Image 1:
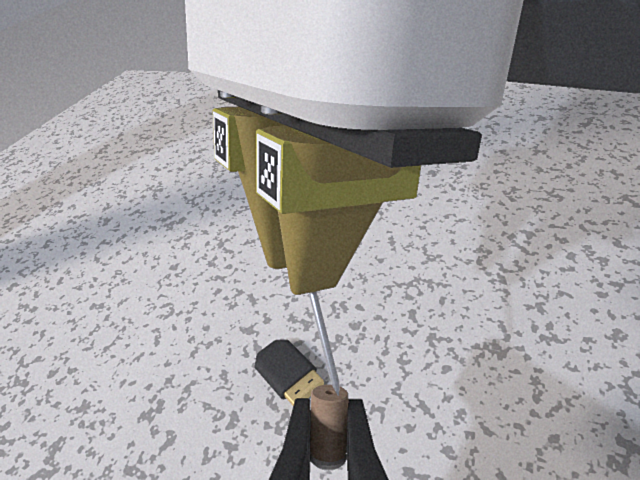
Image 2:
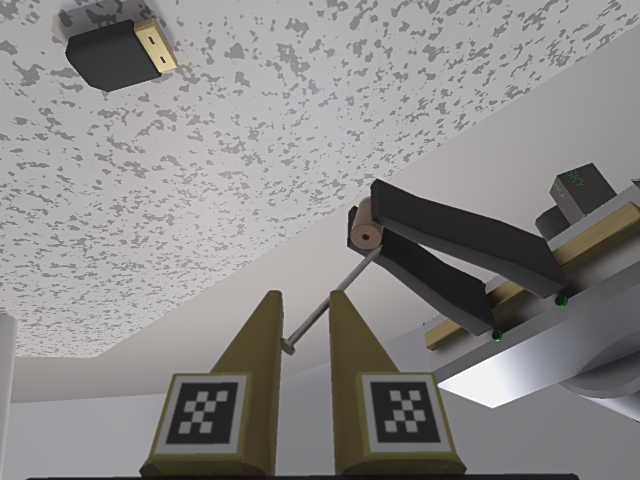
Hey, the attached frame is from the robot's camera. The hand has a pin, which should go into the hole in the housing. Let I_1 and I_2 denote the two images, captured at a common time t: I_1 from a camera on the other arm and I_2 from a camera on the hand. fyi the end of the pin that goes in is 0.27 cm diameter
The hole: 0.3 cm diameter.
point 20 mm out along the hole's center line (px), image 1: [331, 332]
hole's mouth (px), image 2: [365, 237]
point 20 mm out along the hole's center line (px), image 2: [357, 270]
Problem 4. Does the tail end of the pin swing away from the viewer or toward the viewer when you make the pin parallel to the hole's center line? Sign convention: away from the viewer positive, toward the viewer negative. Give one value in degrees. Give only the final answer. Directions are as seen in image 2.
-7
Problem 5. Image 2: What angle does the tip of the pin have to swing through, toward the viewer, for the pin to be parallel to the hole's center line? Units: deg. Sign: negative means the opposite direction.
-7
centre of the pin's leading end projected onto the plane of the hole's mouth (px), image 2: [382, 241]
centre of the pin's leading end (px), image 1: [338, 395]
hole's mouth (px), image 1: [329, 392]
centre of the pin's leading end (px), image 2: [382, 244]
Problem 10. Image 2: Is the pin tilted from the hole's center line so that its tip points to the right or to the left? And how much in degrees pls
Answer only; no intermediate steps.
23° right
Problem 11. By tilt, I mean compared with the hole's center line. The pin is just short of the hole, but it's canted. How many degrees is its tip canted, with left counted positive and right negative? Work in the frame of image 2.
-23°
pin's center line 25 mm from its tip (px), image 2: [345, 284]
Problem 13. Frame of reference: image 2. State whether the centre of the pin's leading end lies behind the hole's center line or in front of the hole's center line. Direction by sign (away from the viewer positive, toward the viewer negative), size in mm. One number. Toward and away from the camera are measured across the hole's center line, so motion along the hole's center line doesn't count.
0.5
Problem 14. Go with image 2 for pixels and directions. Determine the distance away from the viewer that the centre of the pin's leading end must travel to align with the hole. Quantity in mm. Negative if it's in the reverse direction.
-0.5
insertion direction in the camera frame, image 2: [0.25, -0.57, 0.79]
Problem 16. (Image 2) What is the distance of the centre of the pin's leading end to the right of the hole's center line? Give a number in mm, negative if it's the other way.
6.7
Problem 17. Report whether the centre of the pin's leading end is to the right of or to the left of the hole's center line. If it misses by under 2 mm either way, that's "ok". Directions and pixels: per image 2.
right
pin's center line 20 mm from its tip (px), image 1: [322, 331]
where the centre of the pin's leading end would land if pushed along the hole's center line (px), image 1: [338, 402]
